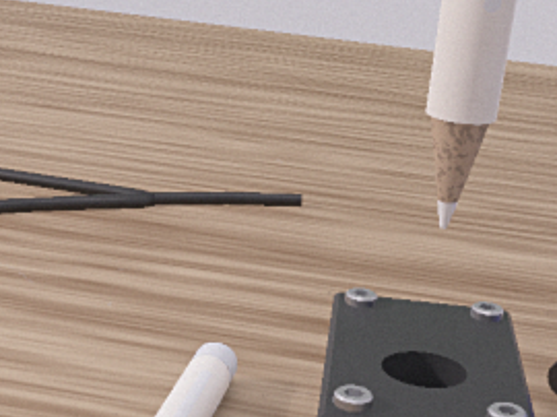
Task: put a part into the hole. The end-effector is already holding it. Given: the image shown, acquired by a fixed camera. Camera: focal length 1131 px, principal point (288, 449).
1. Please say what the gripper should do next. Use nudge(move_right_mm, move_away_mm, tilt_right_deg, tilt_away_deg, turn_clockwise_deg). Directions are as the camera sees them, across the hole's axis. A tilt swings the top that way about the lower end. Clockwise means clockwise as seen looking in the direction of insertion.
nudge(0.5, -0.1, 0, 1, 0)
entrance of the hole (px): (424, 369)
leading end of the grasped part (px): (443, 227)
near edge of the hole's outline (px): (421, 387)
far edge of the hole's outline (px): (426, 352)
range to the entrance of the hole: 20.0 cm
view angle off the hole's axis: 66 degrees
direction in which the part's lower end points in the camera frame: [-0.09, 0.87, 0.49]

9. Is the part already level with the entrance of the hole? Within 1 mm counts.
no
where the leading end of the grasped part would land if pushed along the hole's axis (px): (421, 368)
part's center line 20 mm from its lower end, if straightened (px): (462, 103)
